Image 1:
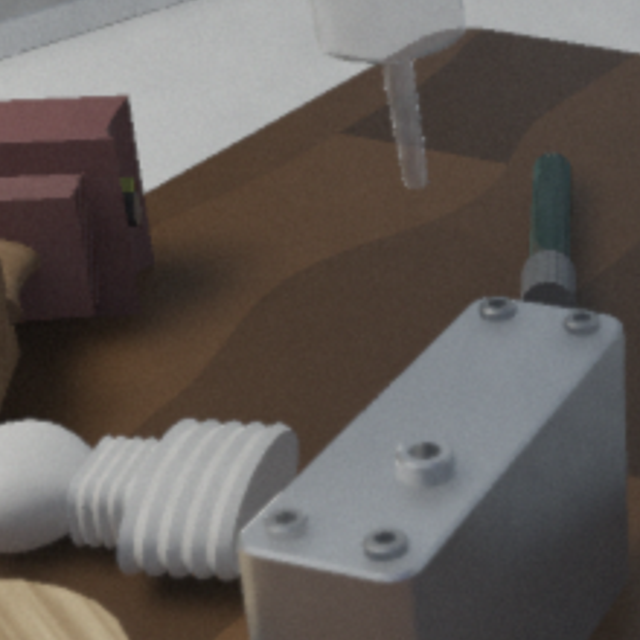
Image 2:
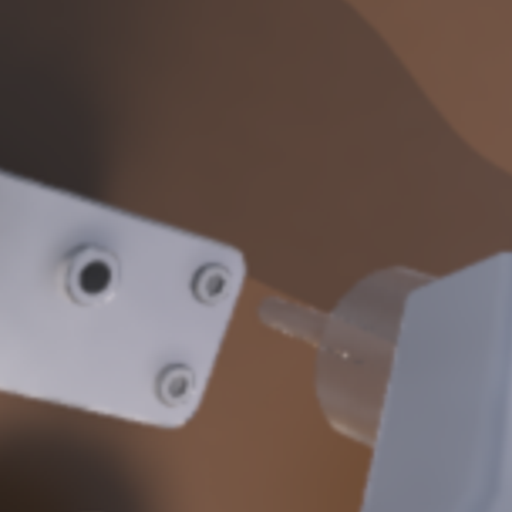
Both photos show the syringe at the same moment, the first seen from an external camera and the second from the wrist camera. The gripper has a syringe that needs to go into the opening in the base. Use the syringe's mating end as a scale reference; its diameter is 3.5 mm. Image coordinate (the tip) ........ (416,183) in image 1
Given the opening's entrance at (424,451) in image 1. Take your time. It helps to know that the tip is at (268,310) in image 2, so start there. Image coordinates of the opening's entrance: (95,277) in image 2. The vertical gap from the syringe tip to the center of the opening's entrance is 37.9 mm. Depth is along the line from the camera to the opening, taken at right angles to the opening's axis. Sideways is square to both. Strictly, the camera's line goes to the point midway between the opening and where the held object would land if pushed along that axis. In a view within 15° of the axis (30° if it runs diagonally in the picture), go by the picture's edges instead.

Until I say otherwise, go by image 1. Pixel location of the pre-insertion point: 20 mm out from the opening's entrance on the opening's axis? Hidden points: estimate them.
(413,311)
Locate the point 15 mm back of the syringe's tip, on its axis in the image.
(397,65)
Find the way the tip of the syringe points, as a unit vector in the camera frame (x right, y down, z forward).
[0.05, 0.83, 0.56]
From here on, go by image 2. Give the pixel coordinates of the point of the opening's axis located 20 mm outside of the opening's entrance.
(172,303)
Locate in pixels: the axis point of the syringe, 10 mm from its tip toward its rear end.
(326,331)
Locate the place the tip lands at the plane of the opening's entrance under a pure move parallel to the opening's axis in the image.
(109,260)
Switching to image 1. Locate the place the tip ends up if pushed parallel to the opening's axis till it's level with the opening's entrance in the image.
(438,458)
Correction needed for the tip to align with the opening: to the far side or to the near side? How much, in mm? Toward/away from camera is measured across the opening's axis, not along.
Far side, 2.0 mm
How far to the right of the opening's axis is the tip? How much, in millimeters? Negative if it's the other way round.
1.6
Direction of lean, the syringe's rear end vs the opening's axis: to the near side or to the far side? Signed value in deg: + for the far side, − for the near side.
-4
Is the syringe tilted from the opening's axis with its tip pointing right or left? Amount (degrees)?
Right, 4 deg
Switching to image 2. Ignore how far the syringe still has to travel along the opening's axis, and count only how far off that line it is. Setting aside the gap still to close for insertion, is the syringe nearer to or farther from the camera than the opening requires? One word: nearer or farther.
farther
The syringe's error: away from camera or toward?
Away from the camera.
